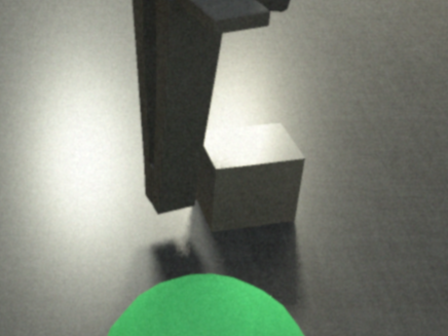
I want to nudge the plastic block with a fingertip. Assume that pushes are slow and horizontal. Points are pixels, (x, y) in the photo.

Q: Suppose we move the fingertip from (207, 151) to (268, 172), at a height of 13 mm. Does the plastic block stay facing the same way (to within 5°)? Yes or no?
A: No

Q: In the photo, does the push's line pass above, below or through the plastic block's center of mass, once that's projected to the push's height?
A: Above it

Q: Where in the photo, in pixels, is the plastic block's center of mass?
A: (246, 176)

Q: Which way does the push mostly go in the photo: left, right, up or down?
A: right
